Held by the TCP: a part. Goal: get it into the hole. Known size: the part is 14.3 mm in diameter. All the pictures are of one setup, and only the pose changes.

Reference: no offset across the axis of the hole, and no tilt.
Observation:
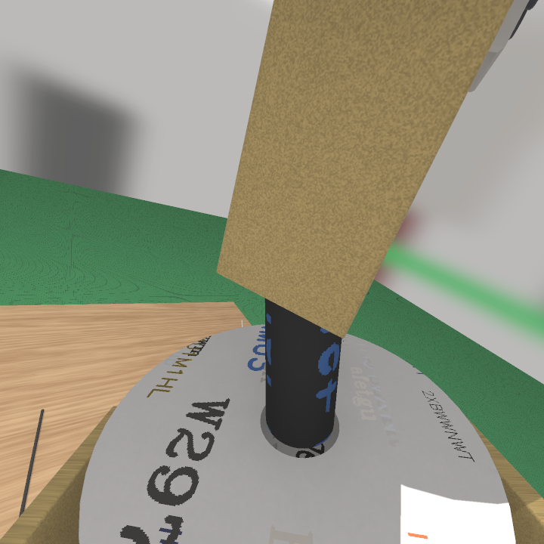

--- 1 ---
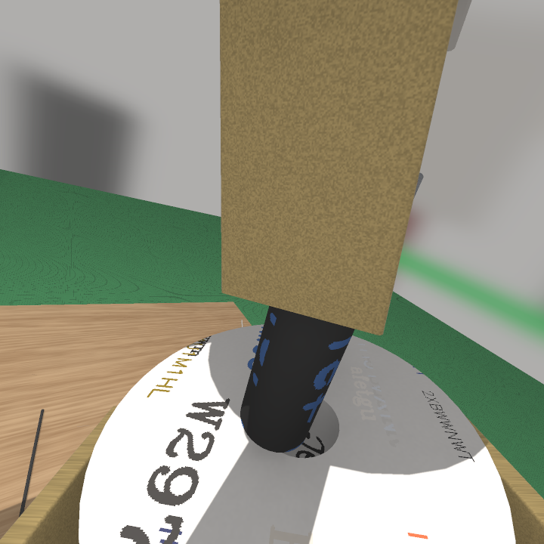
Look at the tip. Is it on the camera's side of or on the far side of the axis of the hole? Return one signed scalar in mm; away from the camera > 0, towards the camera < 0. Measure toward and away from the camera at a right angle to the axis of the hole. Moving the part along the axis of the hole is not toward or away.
-2
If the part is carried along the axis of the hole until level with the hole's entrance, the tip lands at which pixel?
(274, 426)
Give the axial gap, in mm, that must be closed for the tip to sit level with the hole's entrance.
2 mm

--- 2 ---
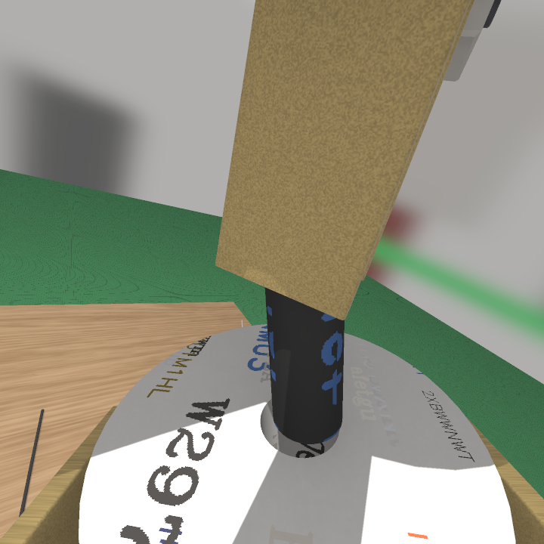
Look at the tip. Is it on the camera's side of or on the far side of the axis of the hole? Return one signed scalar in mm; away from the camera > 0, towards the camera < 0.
0
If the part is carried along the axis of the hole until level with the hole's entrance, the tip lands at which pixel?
(306, 422)
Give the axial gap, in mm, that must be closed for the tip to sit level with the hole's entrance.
2 mm

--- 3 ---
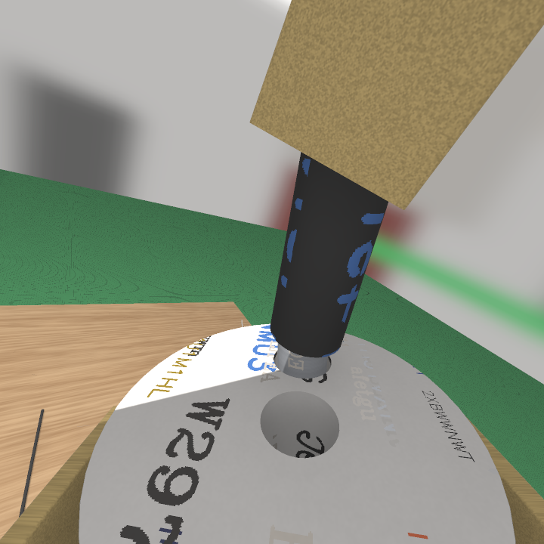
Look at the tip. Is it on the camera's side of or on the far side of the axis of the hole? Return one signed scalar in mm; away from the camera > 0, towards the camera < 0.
2
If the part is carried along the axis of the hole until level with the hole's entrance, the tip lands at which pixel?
(301, 411)
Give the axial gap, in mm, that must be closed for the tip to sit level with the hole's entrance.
20 mm

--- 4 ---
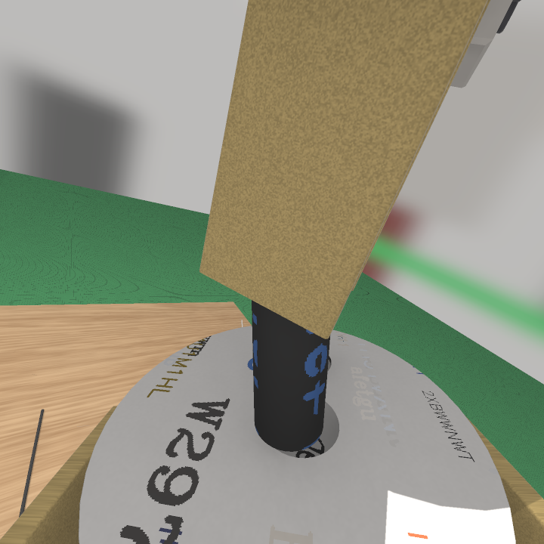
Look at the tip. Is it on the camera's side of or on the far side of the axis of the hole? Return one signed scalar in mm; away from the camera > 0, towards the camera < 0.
-1
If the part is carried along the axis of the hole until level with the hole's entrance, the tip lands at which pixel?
(288, 423)
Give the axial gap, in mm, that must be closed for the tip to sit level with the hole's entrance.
1 mm

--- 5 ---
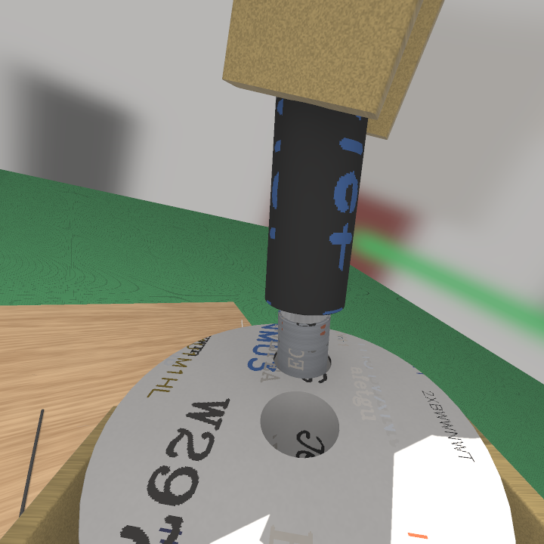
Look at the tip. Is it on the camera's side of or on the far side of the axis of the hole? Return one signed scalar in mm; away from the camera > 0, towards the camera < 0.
0
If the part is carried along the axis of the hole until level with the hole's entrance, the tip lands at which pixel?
(299, 420)
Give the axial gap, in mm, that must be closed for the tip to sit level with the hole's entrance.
27 mm

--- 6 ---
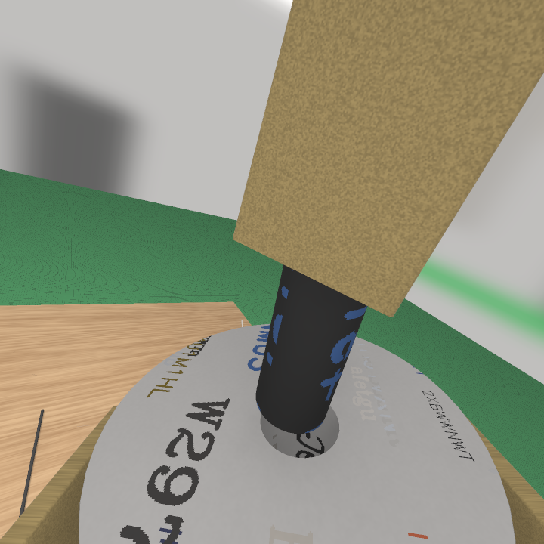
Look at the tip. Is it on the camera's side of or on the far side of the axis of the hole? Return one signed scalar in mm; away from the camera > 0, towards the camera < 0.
-2
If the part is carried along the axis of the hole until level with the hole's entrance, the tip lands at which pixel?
(289, 426)
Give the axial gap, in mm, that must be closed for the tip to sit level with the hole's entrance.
7 mm

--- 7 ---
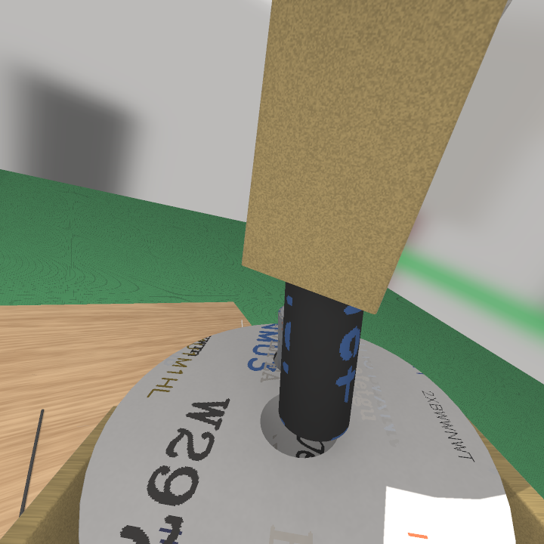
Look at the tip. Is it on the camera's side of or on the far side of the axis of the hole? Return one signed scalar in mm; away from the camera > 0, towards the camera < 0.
-1
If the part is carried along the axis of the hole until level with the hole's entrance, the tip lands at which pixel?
(312, 425)
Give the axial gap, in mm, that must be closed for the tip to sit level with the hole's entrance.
3 mm
